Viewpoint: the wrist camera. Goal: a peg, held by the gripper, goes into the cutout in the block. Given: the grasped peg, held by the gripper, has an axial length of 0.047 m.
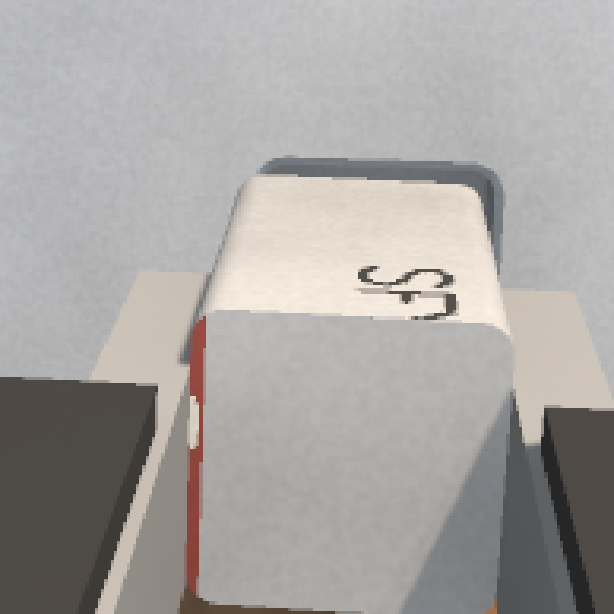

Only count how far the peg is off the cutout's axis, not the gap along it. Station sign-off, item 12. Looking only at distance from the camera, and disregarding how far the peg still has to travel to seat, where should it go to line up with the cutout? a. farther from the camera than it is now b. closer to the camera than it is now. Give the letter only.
a

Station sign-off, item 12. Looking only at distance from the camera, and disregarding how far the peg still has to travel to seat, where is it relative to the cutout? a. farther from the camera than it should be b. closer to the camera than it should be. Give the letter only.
b

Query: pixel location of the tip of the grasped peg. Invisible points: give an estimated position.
[354, 297]

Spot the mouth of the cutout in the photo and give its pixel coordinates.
[373, 281]

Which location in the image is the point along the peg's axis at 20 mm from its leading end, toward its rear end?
[351, 358]

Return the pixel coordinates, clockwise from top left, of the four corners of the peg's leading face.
[237, 173], [484, 185], [467, 417], [230, 403]

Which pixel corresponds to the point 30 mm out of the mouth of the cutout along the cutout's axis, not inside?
[372, 369]

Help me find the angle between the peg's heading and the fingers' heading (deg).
0.0

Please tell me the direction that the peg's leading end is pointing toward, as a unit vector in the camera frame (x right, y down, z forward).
[0.09, -0.27, 0.96]

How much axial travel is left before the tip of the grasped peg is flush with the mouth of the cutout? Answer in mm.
11.5 mm

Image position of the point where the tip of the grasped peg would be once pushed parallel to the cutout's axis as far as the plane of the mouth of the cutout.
[355, 267]

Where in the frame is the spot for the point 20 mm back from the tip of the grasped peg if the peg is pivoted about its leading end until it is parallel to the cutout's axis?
[351, 358]
